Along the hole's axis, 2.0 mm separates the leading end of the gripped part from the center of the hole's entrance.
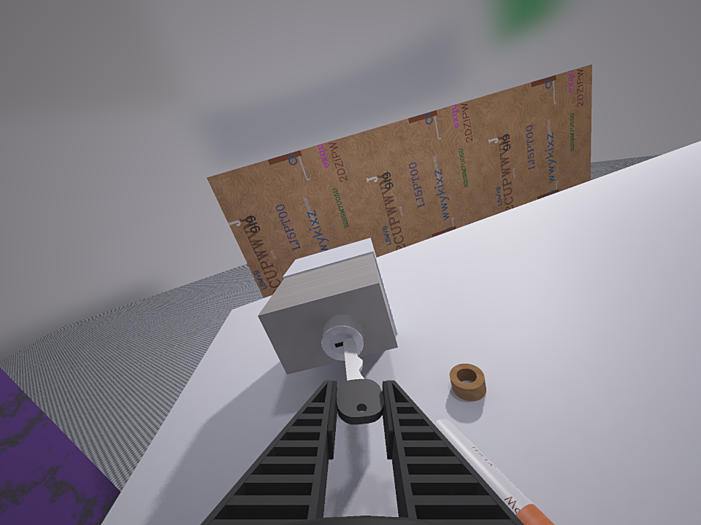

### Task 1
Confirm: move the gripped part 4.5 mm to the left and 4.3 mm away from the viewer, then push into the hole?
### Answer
Not yet. Swing the gripped part's rear end 6° to the left and 3° away from the viewer, pivoting on its tip. Roll it 17° anticlockwise, as seen from its rear end. Then make that move, and guide it straight in.
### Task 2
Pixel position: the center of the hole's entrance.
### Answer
(342, 343)
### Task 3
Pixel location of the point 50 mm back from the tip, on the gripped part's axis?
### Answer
(363, 419)
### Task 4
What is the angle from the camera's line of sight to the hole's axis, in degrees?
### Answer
38°
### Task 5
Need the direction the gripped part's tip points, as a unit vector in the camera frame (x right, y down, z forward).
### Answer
[-0.12, -0.28, 0.95]
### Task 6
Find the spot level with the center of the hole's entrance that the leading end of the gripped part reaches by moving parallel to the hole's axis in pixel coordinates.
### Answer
(350, 338)
